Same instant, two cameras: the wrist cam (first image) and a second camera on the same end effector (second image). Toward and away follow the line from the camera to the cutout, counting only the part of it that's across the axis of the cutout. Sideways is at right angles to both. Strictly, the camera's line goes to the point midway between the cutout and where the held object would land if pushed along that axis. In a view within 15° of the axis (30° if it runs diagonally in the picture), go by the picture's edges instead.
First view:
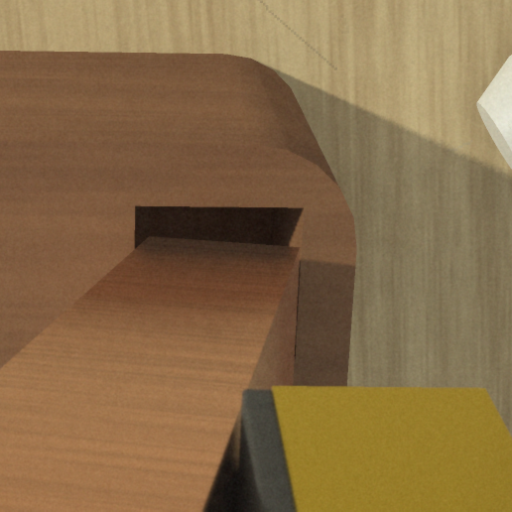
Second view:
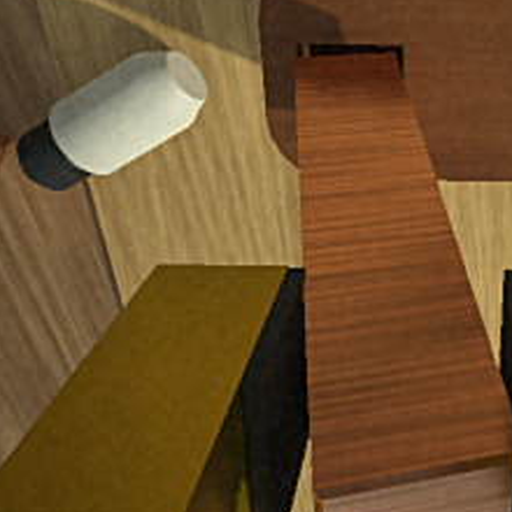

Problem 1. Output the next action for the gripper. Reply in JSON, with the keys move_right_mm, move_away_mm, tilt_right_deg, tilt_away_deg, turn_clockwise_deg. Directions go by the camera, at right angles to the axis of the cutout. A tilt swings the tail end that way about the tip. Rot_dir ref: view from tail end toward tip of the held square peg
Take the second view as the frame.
{"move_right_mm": 0.7, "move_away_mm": 1.1, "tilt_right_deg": -16, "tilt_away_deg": -6, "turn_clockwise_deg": 0}

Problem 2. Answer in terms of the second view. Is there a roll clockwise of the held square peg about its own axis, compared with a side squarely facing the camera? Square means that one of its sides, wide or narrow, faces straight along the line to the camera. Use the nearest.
yes
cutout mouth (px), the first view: (216, 284)
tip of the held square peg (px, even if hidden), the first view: (221, 314)
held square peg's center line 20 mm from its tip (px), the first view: (191, 368)
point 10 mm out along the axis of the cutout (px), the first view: (222, 324)
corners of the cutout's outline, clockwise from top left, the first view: (134, 206), (303, 207), (295, 359), (133, 358)
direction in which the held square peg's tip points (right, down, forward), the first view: [0.17, -0.09, 0.98]
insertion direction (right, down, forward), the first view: [-0.03, -0.29, 0.96]
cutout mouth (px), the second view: (351, 95)
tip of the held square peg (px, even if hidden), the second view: (346, 96)
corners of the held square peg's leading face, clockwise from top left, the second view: (298, 59), (390, 54), (391, 130), (304, 137)
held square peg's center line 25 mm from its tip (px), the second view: (361, 183)
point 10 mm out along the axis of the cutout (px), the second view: (344, 114)
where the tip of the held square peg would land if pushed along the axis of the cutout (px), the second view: (350, 88)
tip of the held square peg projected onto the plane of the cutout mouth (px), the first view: (218, 295)
